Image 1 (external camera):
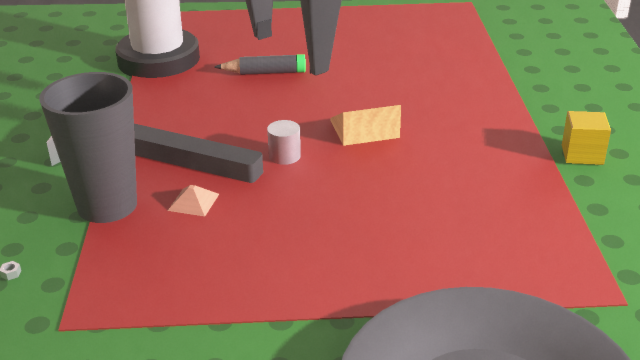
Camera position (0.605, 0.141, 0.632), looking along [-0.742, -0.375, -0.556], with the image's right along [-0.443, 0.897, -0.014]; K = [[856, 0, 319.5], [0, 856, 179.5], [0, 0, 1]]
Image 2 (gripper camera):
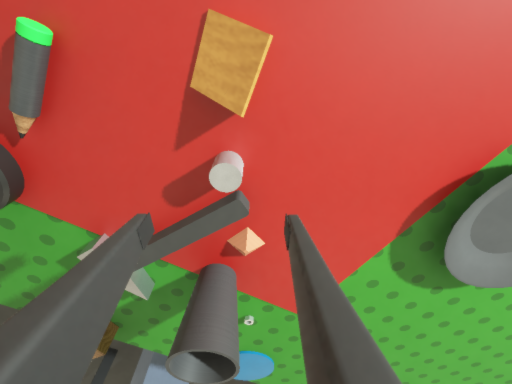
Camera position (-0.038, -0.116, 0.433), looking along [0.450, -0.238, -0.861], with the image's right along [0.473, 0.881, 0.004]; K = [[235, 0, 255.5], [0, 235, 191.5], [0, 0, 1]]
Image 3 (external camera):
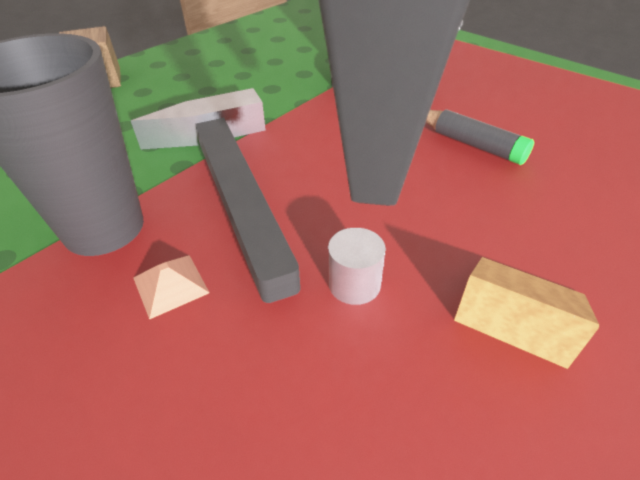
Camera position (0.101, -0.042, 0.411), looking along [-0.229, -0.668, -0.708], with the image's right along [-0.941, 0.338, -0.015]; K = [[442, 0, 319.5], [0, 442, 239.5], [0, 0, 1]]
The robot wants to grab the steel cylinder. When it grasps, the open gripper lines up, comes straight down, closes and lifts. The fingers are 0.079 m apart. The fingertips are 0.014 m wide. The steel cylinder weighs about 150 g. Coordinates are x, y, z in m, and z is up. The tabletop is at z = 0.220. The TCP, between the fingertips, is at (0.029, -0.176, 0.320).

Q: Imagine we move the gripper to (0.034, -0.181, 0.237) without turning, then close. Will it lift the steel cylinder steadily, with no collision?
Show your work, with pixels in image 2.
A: Open fingertips: (186, 172) and (272, 172)
Their height above the table: 0.017 m
Way in: clear.
The fingers overlap it by 0.012 m from their tips.
Width at the pads: 0.028 m
Once gripped, the pads press on it head-on.
Weight: about 150 g
Center of mass: (227, 171), 0.000 m horizontally from the middle of where it's gripped
The pads can hold that.
Answer: Yes
